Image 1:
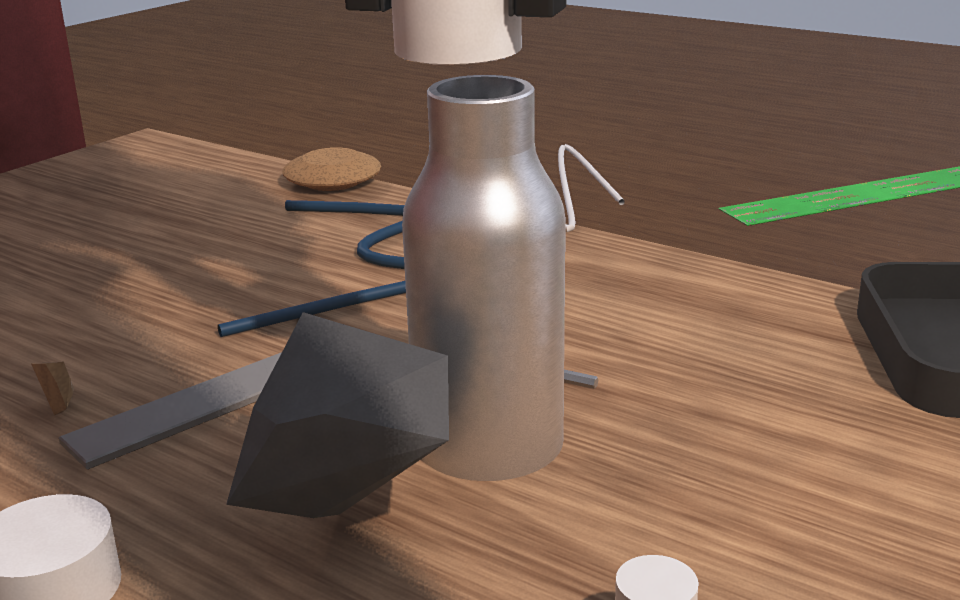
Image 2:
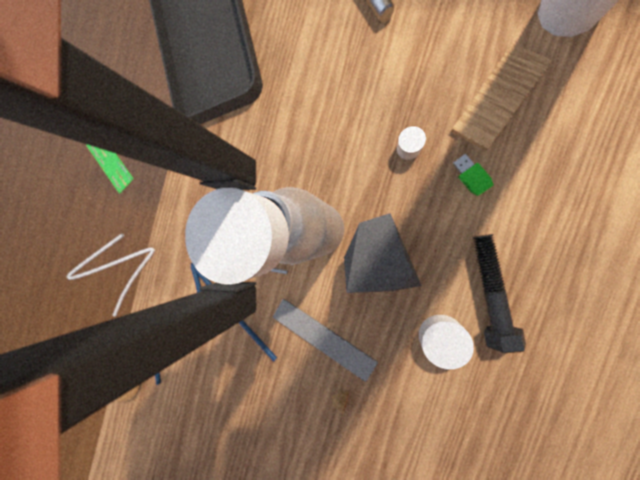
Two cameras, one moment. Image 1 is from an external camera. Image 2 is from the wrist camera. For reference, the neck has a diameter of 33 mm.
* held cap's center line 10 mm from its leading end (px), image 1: [456, 16]
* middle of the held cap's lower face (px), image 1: [458, 49]
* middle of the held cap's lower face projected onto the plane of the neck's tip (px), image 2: [260, 236]
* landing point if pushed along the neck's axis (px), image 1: [459, 85]
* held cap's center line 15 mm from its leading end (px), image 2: [232, 235]
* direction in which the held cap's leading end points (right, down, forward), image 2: [0.22, 0.00, 0.98]
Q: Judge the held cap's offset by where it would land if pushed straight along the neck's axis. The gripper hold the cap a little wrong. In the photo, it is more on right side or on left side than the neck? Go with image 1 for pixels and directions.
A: Left side
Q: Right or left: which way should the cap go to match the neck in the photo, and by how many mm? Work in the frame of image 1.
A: Right, 6.5 mm
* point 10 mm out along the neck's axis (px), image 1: [479, 55]
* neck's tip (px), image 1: [480, 87]
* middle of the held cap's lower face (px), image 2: [250, 235]
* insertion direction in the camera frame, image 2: [0.23, 0.01, 0.97]
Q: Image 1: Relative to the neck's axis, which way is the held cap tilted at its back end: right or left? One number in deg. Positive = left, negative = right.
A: 0
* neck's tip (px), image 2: [261, 222]
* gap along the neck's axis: 1.12 cm
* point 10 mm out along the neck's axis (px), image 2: [252, 221]
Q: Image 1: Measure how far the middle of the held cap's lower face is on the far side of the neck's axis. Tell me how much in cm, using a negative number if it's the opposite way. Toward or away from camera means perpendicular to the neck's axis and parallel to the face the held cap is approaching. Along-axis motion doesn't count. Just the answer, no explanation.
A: 0.29
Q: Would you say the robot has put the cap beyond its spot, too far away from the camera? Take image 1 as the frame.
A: Yes
